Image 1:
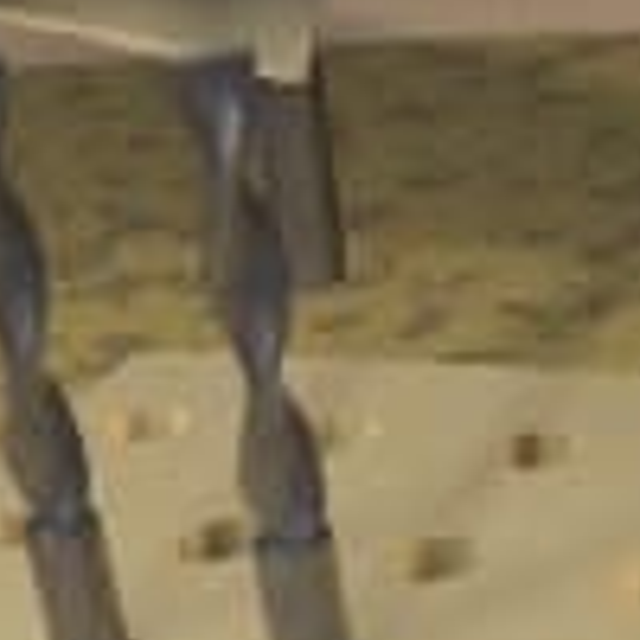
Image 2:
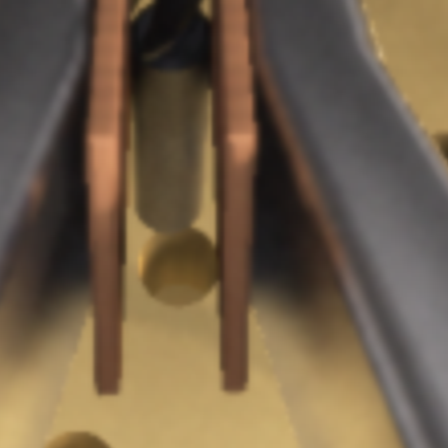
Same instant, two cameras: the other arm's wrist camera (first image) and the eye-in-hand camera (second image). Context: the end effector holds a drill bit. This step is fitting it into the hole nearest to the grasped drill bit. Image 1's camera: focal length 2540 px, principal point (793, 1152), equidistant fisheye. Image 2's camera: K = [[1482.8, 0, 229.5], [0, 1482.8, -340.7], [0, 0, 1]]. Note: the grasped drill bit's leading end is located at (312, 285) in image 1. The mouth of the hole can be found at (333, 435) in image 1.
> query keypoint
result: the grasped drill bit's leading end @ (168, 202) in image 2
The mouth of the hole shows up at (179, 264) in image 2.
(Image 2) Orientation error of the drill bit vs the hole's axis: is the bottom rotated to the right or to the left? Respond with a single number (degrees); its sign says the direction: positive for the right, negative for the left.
0
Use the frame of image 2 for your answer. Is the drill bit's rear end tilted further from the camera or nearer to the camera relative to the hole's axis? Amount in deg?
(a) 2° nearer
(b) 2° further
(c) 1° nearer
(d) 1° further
b
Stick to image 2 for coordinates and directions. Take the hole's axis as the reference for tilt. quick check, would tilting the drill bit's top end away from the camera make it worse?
yes
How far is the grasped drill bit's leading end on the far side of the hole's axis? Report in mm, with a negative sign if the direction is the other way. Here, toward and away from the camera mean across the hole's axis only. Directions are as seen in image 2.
0
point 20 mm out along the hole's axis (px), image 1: (298, 222)
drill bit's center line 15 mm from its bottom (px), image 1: (292, 120)
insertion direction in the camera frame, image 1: [0.06, 0.75, 0.66]
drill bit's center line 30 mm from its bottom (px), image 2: (171, 19)
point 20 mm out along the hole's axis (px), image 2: (180, 175)
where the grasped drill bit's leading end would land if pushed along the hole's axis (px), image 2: (168, 261)
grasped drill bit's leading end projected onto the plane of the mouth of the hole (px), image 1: (336, 430)
